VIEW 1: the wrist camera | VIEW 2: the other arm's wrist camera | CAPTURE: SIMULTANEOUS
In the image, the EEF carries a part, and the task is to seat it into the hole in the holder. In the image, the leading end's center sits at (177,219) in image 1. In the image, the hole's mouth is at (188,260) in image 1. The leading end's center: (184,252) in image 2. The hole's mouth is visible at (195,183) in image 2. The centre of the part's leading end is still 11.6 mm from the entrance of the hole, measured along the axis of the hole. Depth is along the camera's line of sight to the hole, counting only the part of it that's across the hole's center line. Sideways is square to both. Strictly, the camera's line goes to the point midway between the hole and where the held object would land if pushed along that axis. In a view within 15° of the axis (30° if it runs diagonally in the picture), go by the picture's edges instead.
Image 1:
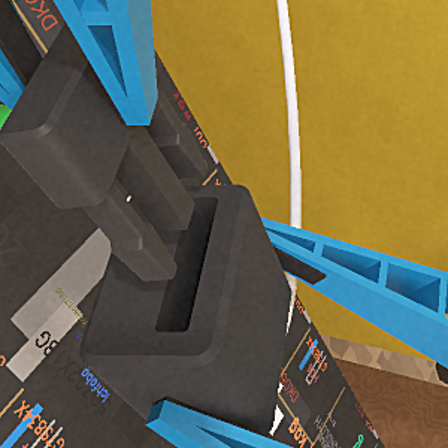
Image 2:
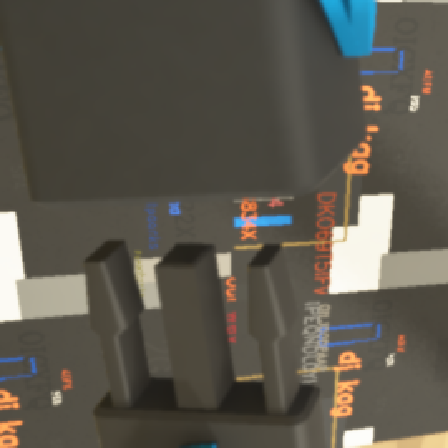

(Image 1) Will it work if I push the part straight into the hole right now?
Not yet. Swing the part's tail end 3 degrees right and 8 degrees toward the camera, pivoting on its leading end. Move the part 2 mm left and 2 mm toward the camera. Then slide it straight in.
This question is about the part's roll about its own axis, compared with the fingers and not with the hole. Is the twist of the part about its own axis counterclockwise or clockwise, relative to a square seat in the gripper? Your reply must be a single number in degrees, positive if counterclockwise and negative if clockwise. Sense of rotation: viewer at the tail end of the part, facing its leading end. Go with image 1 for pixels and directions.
-1
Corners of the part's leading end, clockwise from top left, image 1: (180,168), (208,164), (173,279), (142,281)
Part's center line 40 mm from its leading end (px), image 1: (83,86)
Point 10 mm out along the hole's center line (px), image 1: (174,236)
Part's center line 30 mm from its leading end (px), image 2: (209,404)
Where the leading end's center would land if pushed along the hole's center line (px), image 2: (173,184)
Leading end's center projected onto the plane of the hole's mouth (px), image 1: (193,246)
